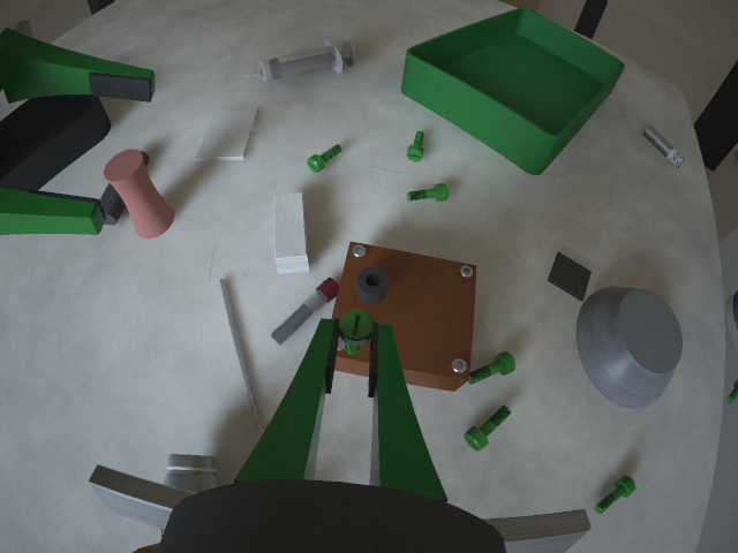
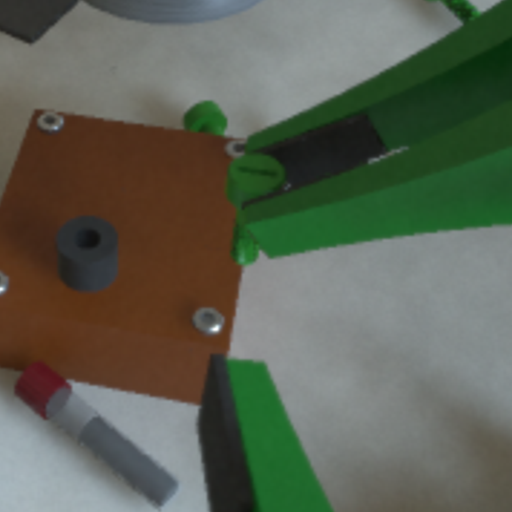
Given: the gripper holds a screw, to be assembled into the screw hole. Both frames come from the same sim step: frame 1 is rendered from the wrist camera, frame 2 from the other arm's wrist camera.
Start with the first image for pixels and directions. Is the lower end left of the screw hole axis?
Yes
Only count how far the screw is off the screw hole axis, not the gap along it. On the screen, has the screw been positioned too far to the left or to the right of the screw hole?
It has been positioned too far to the left.
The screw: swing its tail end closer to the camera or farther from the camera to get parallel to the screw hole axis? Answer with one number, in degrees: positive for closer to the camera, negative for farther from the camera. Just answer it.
0.0
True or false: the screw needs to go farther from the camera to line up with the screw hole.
True
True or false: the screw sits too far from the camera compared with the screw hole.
False
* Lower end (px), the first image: (352, 347)
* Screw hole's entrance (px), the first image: (372, 280)
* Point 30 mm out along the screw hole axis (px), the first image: (378, 242)
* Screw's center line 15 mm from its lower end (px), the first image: (354, 334)
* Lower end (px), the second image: (244, 255)
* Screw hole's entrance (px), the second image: (87, 238)
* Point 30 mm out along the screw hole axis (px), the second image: (86, 141)
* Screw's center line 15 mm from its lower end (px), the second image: (251, 205)
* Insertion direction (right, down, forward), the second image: [0.04, 0.67, 0.74]
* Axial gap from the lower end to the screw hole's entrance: 5.8 mm
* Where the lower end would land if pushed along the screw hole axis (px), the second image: (241, 273)
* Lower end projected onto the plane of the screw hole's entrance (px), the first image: (352, 352)
